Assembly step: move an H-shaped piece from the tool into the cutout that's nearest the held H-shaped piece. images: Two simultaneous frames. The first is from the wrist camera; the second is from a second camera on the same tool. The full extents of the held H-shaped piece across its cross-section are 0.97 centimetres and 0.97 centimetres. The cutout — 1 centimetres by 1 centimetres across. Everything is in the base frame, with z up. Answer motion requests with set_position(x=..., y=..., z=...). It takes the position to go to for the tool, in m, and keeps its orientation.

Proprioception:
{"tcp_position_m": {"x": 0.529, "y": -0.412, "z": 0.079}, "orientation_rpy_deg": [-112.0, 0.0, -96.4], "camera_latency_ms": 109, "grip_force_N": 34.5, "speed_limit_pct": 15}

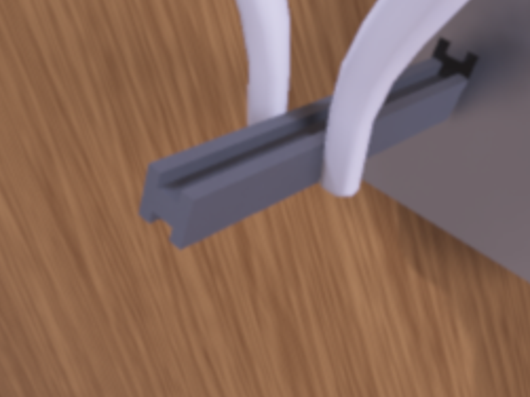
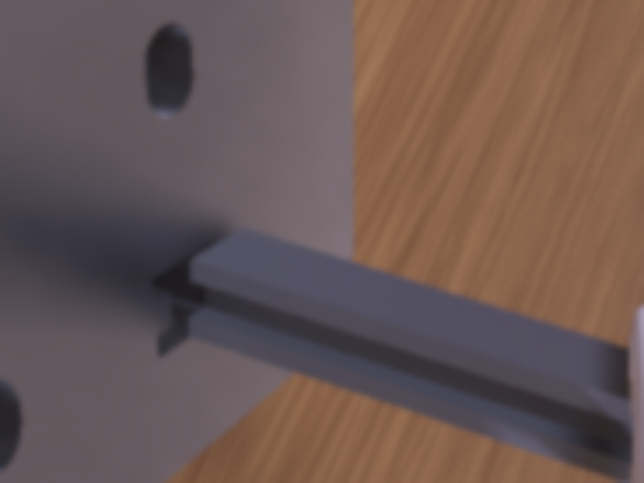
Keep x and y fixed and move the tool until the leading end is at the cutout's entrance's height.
set_position(x=0.529, y=-0.412, z=0.078)
